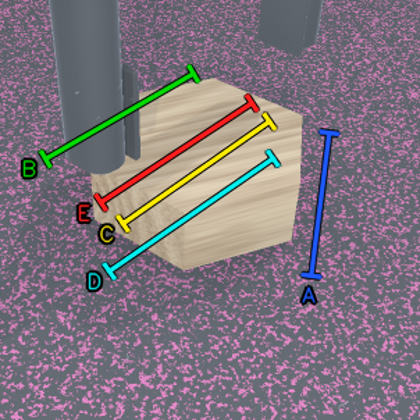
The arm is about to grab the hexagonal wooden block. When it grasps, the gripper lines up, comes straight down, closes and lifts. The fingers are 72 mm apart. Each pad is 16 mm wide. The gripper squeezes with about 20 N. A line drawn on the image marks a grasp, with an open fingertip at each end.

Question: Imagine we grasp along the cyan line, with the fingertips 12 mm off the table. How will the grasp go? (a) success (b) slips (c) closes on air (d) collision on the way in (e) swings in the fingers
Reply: d
